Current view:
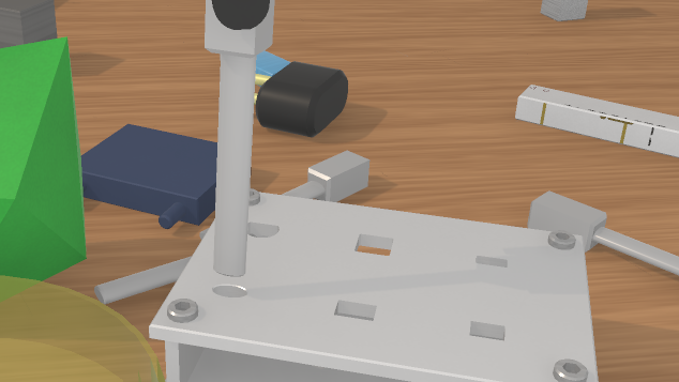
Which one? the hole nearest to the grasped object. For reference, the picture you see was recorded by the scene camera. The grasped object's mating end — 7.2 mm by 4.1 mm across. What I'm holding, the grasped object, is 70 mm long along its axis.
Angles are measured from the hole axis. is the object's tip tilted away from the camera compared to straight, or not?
no

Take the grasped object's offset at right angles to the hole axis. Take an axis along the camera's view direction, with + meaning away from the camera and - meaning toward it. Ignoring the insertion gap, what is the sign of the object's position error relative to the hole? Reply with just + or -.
-

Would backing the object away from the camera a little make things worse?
No

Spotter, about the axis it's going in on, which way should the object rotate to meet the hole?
Counterclockwise

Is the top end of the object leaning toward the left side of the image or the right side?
Right side
